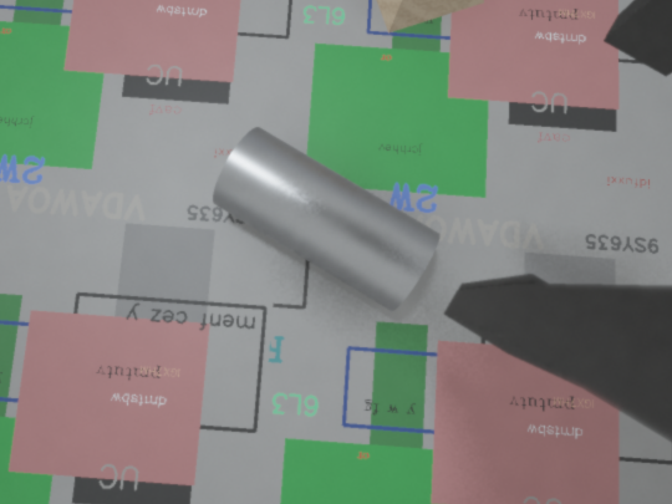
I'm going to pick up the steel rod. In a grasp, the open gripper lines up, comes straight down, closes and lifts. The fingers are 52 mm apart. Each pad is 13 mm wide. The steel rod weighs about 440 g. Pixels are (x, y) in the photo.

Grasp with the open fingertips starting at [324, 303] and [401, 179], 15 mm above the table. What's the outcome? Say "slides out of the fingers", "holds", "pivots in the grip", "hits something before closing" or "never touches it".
holds
